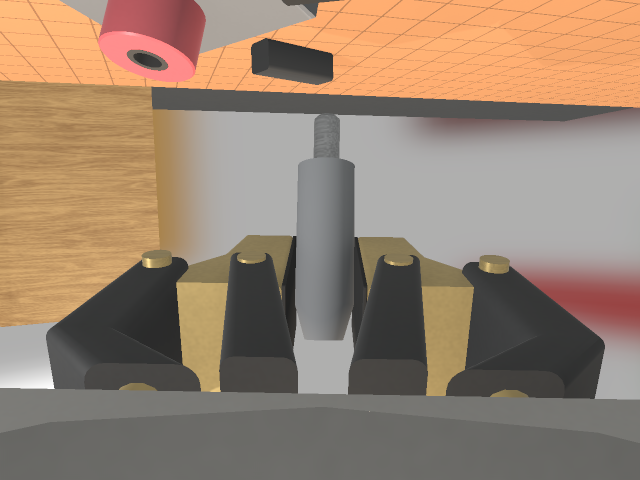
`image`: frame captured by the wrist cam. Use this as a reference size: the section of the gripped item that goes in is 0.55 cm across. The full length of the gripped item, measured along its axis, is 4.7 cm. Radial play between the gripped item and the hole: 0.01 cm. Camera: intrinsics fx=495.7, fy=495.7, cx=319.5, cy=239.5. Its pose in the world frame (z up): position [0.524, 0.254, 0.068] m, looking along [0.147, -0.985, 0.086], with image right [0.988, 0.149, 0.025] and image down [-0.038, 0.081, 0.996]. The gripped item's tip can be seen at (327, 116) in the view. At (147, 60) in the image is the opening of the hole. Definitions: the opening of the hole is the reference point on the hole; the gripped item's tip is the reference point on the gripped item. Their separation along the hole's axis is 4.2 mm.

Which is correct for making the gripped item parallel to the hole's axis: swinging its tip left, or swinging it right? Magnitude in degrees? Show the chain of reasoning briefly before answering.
Tip at (327, 116)
30 mm back along its center line: (325, 255)
If it were straight, that would be at (304, 254)
The difference has a component of 19.6 px right
At about 4.77 px/mm, that's 19.6 / 4.77 = 4.1 mm
Its rear end leans asin(4.1 / 30) = 8° that way, so its tip points left
Answer: 8 degrees right

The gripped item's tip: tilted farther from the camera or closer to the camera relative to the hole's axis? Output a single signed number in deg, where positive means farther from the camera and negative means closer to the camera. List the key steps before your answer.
If it were straight, the gripped item would be seen about 68° from end-on
It's seen about 67° from end-on
Its rear end leans 68 - 67 = 1° closer to the camera, so its tip points farther from the camera
Answer: 1

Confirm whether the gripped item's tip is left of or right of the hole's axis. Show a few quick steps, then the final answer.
Tip at (327, 116), hole at (147, 60)
Gap along the axis ≈ 4.2 mm
Pushed straight in, it lands at (330, 98)
Its miss has a component of 186.7 px right
Scale that way ≈ 4.85 px/mm
Offset = 186.7 / 4.85 = 38.5 mm
Answer: Right

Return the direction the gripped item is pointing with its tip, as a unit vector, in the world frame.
[0.08, -0.23, -0.97]

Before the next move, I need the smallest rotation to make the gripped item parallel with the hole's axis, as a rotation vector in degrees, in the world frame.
[1, -8, 2]

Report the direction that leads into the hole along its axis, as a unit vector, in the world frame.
[0.22, -0.20, -0.96]

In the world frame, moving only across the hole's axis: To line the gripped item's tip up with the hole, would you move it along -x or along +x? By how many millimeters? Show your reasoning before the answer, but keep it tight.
Move right ≈ -38.5 mm, along [0.97, -0.05, 0.23]
Move farther from the camera ≈ 4.5 mm, along [-0.10, -0.98, 0.18]
x: -38.5 × 0.97 + 4.5 × -0.1 = -37.8 mm
Answer: 37.8 mm -x
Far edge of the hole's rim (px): (149, 66)
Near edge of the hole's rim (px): (146, 53)
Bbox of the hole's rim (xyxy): [133, 52, 161, 67]
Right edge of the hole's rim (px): (161, 64)
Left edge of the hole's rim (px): (133, 56)
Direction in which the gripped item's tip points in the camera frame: [0.02, -0.99, 0.15]
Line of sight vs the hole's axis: 66 degrees
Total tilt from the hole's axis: 8 degrees
